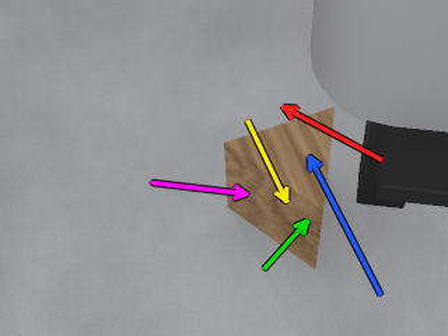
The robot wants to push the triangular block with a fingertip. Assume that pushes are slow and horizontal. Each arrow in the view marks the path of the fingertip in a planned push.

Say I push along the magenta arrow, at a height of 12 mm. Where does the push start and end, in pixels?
From (152, 182) to (246, 193)

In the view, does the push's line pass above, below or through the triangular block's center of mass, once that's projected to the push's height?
Through it

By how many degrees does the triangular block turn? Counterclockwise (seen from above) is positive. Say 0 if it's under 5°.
0
